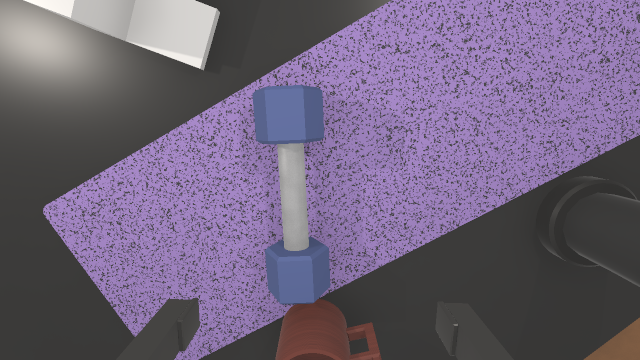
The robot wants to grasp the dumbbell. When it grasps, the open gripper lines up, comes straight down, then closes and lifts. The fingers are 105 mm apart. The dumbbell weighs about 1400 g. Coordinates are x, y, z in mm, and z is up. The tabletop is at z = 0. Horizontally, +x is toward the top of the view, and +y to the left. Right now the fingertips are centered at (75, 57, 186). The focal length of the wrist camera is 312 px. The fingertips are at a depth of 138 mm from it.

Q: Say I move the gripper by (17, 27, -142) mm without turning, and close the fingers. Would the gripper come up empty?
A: Yes.
